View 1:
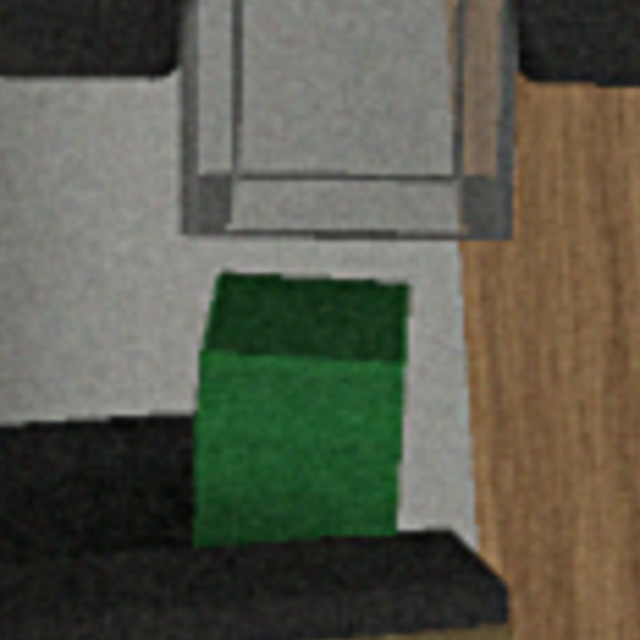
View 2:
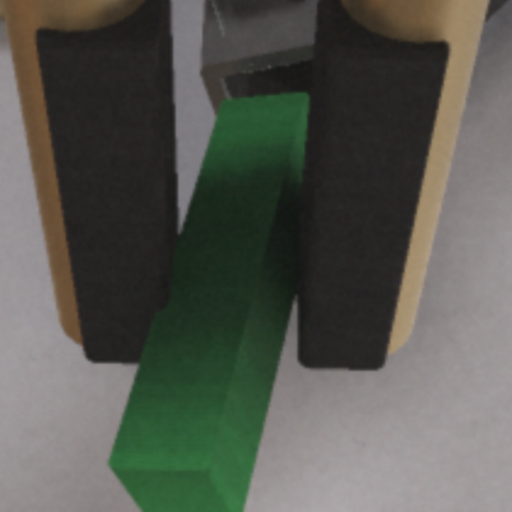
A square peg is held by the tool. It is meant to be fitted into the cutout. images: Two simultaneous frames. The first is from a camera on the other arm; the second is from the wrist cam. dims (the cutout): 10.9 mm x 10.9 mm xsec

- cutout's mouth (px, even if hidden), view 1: (346, 204)
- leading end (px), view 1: (308, 315)
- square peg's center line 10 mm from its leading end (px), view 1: (301, 490)
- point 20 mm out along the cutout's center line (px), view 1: (342, 584)
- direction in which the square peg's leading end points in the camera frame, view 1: [0.04, -0.91, -0.40]
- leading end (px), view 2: (276, 128)
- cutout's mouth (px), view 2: (279, 105)
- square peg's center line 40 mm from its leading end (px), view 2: (196, 416)
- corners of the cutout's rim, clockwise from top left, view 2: (223, 79), (314, 61), (333, 130), (246, 146)
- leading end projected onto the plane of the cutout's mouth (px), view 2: (276, 93)
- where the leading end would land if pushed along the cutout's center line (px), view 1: (309, 204)
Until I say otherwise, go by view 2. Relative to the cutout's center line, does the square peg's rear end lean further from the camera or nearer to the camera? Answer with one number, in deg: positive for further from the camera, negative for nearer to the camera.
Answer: 0.9
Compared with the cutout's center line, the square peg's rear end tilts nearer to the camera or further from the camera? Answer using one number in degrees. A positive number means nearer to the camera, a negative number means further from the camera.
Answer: -0.9
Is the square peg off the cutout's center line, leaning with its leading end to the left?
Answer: no
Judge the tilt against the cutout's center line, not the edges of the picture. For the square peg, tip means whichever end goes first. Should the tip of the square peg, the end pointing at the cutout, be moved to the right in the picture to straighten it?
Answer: No
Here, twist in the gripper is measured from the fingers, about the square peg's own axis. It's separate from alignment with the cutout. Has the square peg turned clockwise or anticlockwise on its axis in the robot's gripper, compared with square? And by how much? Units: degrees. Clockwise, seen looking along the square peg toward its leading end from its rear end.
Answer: anticlockwise, 18.5 degrees
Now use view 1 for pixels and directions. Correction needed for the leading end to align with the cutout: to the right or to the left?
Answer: right
